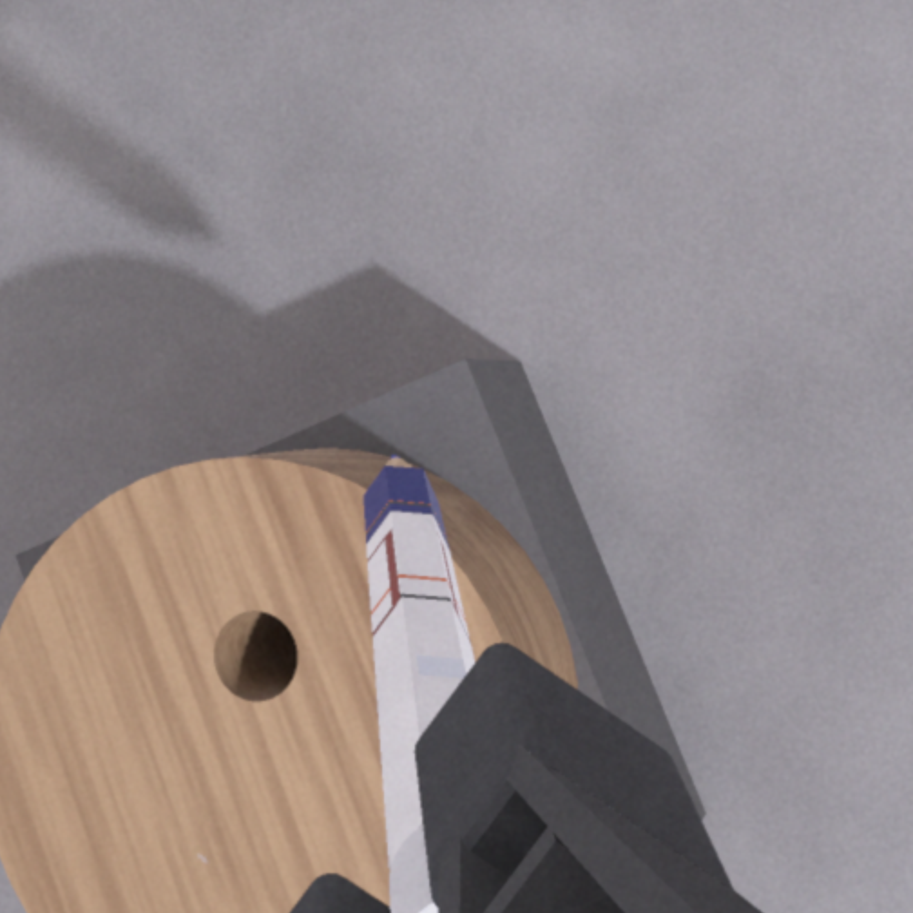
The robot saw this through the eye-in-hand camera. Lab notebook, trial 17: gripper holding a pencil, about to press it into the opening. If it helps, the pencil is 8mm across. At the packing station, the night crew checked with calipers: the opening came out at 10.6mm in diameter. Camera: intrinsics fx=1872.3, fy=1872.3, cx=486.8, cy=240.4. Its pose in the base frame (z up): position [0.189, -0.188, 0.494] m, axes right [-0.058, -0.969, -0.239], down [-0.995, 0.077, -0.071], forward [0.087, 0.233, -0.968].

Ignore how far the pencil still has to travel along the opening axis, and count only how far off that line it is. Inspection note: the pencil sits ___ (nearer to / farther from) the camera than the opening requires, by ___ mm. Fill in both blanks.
Nearer to, 24 mm
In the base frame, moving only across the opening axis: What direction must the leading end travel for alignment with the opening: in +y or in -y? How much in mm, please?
19 mm +y
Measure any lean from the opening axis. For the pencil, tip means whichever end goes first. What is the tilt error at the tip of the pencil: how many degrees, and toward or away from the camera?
15.0° away from the camera
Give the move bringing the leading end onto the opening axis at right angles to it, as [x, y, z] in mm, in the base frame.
[-22.3, 19.2, 0.0]
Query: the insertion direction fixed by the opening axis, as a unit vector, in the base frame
[0.00, 0.00, -1.00]
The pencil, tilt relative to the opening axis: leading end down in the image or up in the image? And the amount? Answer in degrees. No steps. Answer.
15.5° up
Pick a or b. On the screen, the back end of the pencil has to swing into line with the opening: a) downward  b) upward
b
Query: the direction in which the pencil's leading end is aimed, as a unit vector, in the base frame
[0.20, 0.30, -0.93]
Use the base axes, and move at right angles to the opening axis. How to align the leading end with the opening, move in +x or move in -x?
-x
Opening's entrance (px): (255, 656)
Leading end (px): (394, 458)
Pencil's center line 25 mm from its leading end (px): (403, 514)
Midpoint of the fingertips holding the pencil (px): (459, 870)
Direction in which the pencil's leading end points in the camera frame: [-0.08, -0.11, 0.99]
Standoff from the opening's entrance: 3 mm
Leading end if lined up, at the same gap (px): (246, 659)
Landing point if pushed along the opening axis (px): (402, 457)
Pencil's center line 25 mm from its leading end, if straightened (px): (324, 468)
